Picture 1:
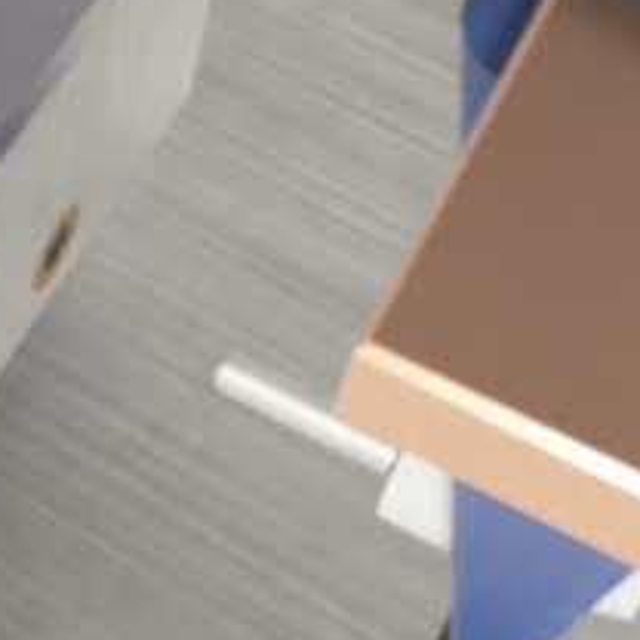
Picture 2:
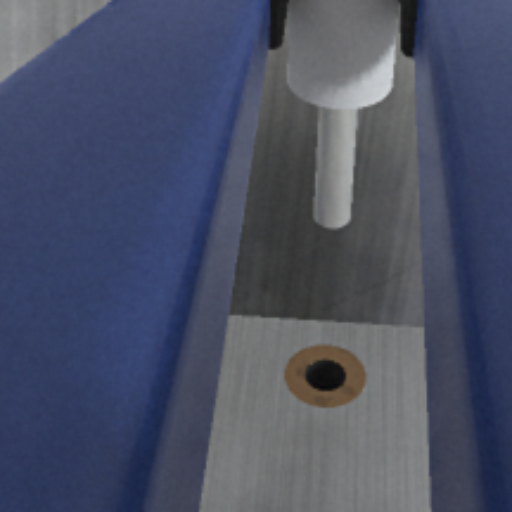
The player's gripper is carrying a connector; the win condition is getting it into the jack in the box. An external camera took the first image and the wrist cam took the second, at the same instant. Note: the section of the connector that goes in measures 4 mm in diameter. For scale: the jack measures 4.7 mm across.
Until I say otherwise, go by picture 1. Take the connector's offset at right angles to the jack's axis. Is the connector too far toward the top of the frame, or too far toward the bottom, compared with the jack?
Too far toward the bottom
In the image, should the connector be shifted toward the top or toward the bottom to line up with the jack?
Toward the top
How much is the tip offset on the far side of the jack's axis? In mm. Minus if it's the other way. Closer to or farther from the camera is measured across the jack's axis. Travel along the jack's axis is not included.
4
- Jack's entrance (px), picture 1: (56, 247)
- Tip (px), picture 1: (218, 365)
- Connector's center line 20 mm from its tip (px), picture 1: (424, 469)
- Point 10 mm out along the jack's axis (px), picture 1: (153, 296)
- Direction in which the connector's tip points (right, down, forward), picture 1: [-0.86, -0.39, 0.34]
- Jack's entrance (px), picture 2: (325, 375)
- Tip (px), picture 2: (331, 220)
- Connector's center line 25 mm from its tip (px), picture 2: (343, 20)
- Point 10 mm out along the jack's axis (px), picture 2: (329, 306)
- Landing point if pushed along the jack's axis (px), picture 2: (324, 340)
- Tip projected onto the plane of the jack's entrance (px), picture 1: (51, 280)
